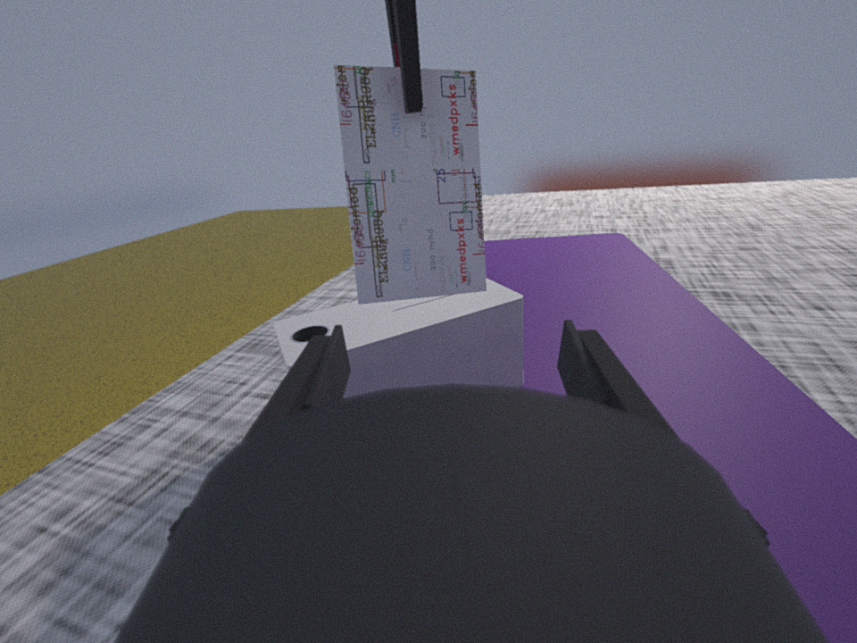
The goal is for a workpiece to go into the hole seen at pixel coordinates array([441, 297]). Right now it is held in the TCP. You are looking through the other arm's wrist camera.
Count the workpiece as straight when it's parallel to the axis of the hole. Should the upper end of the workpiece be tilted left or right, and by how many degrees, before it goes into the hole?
Left, 2 degrees
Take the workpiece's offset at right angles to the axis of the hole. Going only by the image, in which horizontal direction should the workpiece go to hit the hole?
Rightward
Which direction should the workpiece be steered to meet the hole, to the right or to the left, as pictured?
It should be steered to the right.
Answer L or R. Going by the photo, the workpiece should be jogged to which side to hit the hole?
R
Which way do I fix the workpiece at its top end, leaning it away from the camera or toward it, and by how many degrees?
Toward the camera, 15°
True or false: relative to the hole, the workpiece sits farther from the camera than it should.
False
